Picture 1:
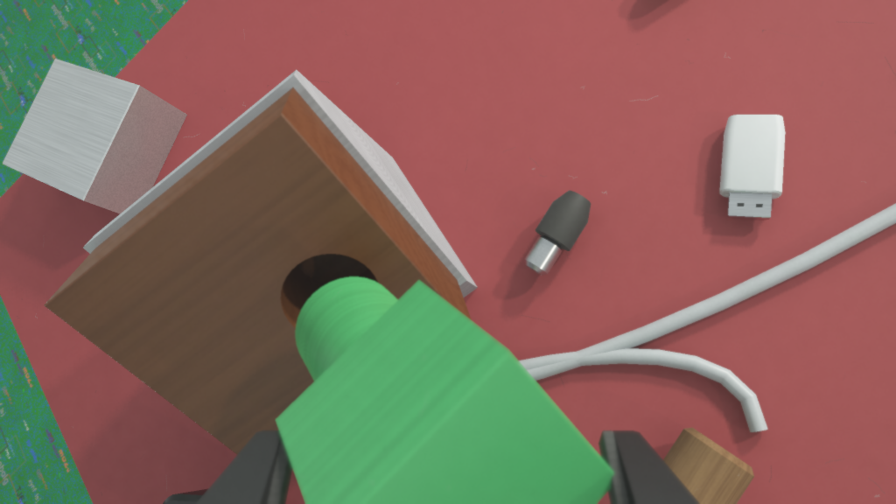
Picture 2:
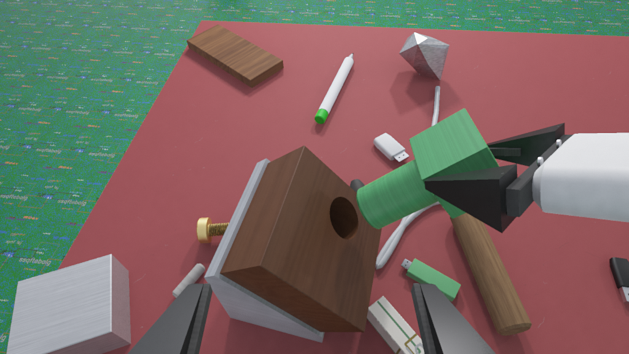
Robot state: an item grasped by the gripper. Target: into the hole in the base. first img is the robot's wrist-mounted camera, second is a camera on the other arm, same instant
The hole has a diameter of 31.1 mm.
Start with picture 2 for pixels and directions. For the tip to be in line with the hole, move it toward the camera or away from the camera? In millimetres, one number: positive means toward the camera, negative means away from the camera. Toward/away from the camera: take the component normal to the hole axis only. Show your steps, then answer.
Picture 2: tip at (367,209), hole at (344,217)
Picture 1: tip at (347,325), hole at (331,298)
Let g be the gap along the axis, d the offset away from picture 2's camera, and s the offset downward in picture 2
s ≈ -1.2 mm
In picture 2 it looks 16.6 mm out along the axis: 0.78 g + 0.62 d = 16.6
In picture 1 it looks 4.8 mm across the axis (right is positive): 1.0 d - 0.09 s = 4.8
Solving: g = 17.6 mm, d = 4.7 mm
Final answer: 4.7

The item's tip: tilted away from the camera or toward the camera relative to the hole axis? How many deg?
Toward, 15 deg

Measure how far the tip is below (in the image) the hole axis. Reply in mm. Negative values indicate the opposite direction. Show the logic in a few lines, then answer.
Tip at (367,209), hole at (344,217)
Gap along the axis ≈ 17.5 mm
Pushed straight in, it lands at (348,215)
Its miss has a component of 1.7 px up in the image
Scale that way ≈ 1.4 px/mm
Offset = 1.7 / 1.4 = 1.2 mm
Final answer: -1.2

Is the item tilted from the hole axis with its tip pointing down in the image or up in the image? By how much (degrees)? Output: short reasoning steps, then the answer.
Tip at (367,209)
50 mm back along its center line: (433,176)
If it were straight, that would be at (433,191)
The difference has a component of 15.0 px up in the image
At about 1.63 px/mm, that's 15.0 / 1.63 = 9.2 mm
Its rear end leans asin(9.2 / 50) = 11° that way, so its tip points down in the image
Final answer: Down, 11 deg
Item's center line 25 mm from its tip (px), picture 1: (374,360)
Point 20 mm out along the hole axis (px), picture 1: (329,332)
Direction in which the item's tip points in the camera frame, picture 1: [-0.42, -0.26, 0.87]
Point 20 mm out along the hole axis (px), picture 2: (366,211)
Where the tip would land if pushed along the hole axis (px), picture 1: (347,296)

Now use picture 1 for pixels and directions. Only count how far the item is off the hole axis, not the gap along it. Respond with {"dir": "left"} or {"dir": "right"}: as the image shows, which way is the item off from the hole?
{"dir": "right"}

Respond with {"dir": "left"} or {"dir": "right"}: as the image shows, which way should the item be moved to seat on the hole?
{"dir": "left"}
